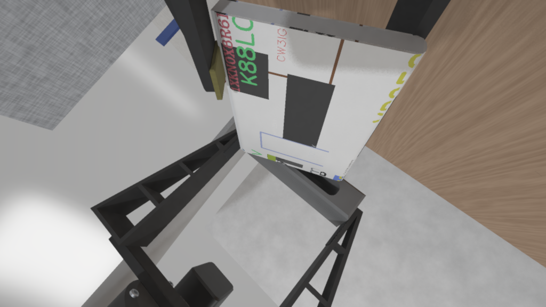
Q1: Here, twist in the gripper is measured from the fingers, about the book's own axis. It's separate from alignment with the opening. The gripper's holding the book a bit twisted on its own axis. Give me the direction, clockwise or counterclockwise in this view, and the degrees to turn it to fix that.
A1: Counterclockwise, 20°
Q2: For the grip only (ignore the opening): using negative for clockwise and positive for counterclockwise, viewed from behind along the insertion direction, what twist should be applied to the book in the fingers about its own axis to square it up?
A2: 20°
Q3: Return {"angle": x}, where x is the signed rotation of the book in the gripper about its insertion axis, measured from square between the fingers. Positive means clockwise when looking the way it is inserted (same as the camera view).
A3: {"angle": 20}
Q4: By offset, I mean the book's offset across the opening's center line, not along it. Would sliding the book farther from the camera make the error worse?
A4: No
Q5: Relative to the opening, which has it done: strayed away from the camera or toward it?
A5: toward
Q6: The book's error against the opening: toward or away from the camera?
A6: Toward
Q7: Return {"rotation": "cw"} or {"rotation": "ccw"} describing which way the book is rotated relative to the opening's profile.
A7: {"rotation": "ccw"}
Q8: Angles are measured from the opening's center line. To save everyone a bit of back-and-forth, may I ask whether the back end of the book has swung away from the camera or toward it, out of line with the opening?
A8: Away
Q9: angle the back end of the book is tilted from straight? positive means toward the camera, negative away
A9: -5°
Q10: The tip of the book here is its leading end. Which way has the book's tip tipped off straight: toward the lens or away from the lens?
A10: Toward the lens, by 5°.
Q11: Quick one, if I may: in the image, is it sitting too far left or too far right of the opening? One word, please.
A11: left
